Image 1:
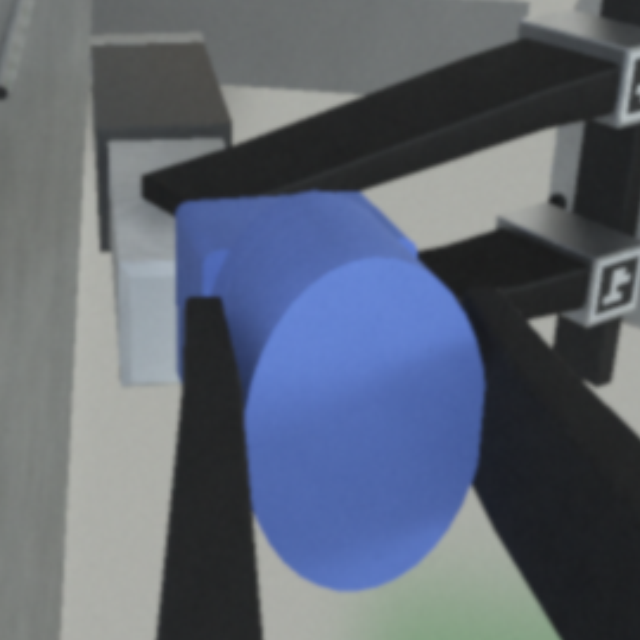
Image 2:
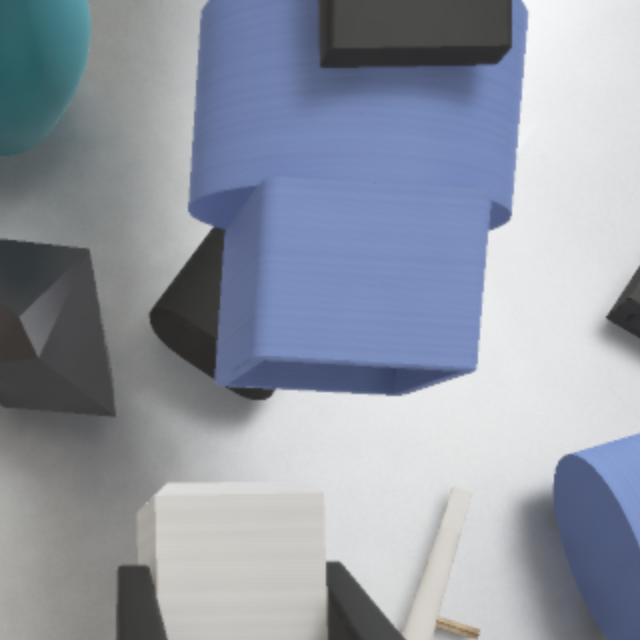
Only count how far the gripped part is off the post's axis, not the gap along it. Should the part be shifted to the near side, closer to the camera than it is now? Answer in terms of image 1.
No
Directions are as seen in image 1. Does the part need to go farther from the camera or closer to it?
Farther from the camera, by 11 mm.
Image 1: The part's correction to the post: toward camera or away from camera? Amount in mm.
Away from camera, 11 mm.
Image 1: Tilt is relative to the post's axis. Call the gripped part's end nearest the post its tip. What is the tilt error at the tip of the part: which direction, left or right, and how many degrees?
Left, 6°
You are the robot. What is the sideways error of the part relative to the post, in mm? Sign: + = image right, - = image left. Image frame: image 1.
+15 mm
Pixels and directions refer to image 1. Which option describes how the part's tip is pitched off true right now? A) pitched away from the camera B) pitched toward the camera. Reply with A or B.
A
